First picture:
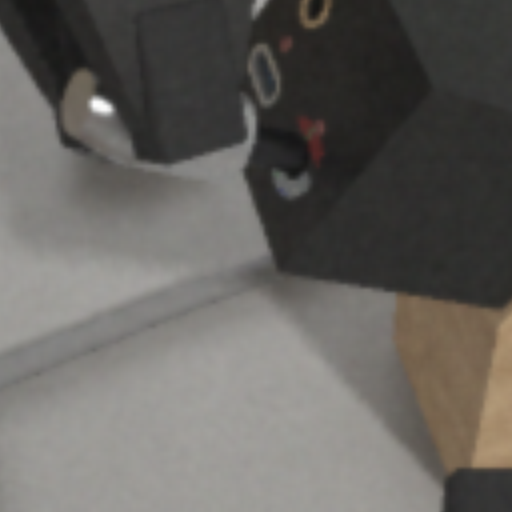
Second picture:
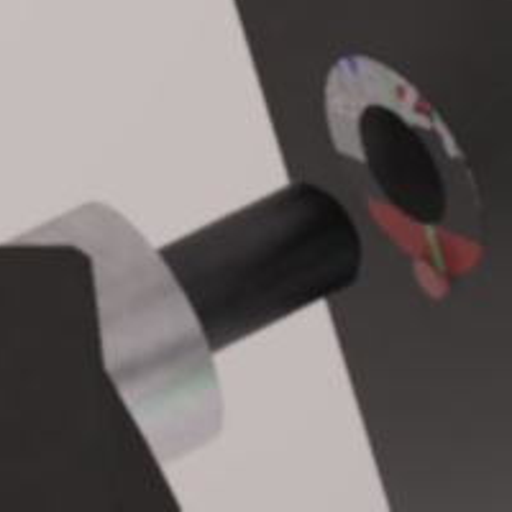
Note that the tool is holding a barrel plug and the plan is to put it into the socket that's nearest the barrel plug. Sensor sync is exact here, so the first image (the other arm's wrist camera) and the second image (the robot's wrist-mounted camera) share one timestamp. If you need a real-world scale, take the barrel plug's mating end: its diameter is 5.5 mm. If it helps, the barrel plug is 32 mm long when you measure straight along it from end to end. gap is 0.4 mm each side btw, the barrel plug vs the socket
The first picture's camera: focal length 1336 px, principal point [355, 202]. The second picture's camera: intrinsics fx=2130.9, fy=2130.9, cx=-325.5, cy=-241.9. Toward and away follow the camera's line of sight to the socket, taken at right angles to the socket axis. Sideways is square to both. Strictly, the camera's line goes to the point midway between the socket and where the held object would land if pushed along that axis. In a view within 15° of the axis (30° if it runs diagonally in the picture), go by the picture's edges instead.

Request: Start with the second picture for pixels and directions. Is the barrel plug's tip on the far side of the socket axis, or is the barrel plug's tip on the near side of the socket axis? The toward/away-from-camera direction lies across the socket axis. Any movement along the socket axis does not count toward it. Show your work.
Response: The second picture: tip at [335, 225], socket at [401, 164]
The first picture: tip at [297, 154], socket at [296, 157]
Let g be the gap along the axis, d the offset away from the second picture's camera, and s the offset downward in the second picture
s ≈ 1.2 mm
In the second picture it looks 4.2 mm out along the axis: 0.89 g + 0.46 d = 4.2
In the first picture it looks 0.1 mm out along the axis: 0.82 g - 0.56 d - 0.11 s = 0.1
Solving: g = 2.8 mm, d = 3.7 mm
Answer: far side
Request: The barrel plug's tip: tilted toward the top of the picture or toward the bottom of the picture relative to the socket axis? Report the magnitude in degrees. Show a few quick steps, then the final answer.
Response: Tip at [335, 225]
10 mm back along its center line: [163, 311]
If it were straight, that would be at [163, 311]
The difference has a component of 0.0 px toward the bottom of the picture
At about 22.1 px/mm, that's 0.0 / 22.1 = 0.0 mm
Its rear end leans asin(0.0 / 10) = 0° that way
Answer: 0°
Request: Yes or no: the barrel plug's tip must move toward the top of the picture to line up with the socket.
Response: yes
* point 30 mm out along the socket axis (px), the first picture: [100, 111]
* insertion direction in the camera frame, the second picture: [0.90, -0.36, 0.25]
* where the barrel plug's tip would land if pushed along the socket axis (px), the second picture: [382, 202]
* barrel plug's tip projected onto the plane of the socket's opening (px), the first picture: [313, 158]
